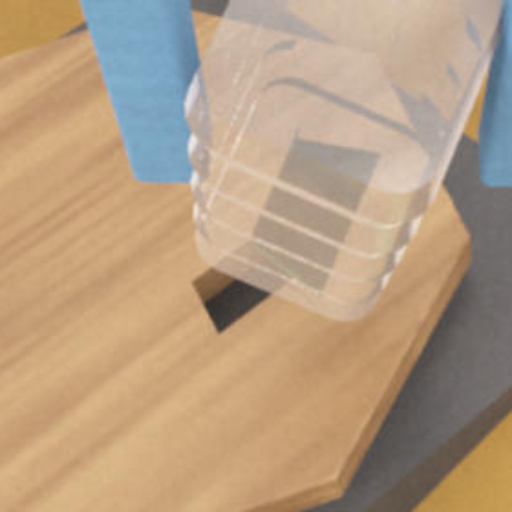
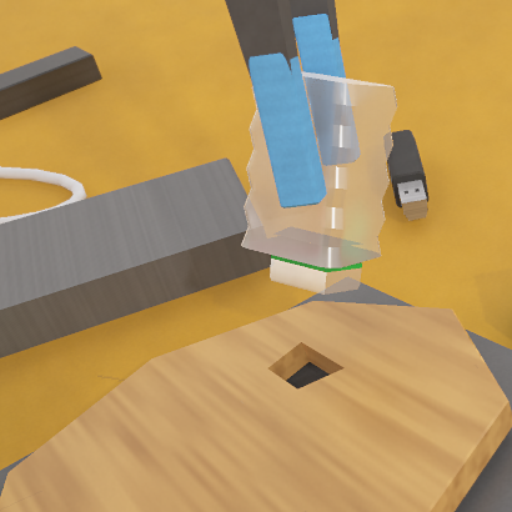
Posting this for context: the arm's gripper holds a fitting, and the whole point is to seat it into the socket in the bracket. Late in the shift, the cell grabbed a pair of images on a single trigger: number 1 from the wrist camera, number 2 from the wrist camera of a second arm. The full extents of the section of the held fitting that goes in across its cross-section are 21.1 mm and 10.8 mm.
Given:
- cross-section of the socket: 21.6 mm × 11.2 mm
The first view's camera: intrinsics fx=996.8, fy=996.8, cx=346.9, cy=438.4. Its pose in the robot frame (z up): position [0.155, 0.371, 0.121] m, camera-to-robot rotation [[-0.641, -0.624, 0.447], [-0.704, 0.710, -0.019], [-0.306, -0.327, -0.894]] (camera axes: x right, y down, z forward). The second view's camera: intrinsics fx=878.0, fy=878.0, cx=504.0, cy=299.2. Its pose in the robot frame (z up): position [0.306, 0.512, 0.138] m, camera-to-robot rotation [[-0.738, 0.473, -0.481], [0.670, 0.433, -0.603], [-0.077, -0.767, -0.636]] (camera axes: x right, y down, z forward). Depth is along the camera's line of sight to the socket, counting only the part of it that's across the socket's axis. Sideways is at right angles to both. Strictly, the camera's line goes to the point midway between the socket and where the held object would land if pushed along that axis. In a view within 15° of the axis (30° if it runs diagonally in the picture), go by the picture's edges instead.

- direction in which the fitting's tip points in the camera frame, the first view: [-0.12, 0.13, 0.98]
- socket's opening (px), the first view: (252, 272)
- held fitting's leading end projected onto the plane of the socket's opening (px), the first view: (326, 292)
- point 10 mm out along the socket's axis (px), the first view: (237, 229)
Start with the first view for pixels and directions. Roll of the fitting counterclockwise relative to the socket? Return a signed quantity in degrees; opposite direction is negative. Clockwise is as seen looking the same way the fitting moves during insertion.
+27.5
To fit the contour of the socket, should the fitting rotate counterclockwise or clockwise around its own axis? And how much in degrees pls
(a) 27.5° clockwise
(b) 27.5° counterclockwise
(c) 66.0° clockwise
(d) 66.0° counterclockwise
a
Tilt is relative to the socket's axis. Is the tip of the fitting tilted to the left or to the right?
The tip is tilted to the left.
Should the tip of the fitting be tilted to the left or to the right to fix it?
The tip should be tilted to the right.
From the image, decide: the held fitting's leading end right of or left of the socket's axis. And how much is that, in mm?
right, 10 mm
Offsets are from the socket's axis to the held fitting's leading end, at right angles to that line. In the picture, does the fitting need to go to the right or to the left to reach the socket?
It needs to go to the left.
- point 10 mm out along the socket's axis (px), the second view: (287, 331)
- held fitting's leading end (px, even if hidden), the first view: (309, 224)
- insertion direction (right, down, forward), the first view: [0.14, 0.48, 0.87]
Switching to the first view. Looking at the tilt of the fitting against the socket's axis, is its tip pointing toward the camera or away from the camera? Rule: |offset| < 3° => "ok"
away
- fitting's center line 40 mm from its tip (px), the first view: (344, 82)
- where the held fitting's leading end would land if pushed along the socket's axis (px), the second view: (330, 336)
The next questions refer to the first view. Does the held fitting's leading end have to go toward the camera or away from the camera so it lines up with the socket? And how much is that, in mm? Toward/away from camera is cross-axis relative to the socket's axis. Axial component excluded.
away, 8 mm
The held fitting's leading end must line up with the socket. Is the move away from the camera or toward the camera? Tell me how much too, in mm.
away, 8 mm
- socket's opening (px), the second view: (302, 366)
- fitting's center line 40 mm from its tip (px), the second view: (324, 116)
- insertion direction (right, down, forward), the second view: [0.23, 0.85, 0.48]
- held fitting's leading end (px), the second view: (309, 283)
